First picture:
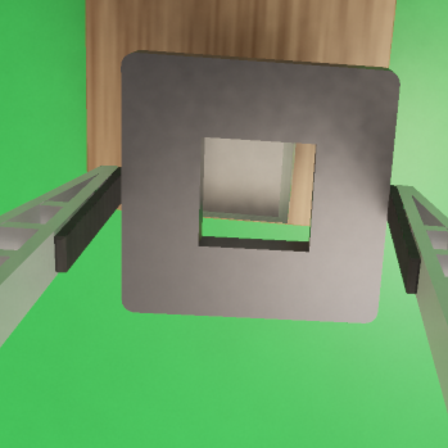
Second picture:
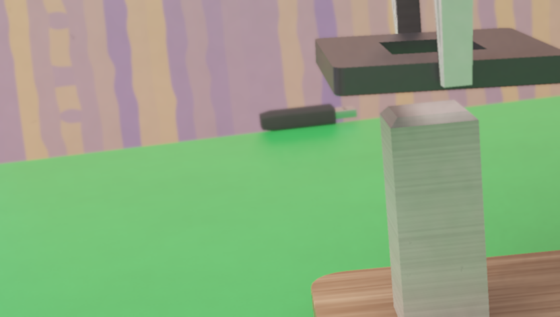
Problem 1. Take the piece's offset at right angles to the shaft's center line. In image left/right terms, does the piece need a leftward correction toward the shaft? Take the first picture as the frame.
Yes
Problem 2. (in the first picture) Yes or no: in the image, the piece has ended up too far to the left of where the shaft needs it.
No
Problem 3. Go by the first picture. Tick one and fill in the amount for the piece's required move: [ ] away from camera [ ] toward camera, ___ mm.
Away from camera, 1.8 mm
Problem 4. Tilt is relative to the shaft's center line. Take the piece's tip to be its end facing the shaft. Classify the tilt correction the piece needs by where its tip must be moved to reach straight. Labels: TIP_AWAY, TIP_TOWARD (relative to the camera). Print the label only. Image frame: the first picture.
TIP_TOWARD
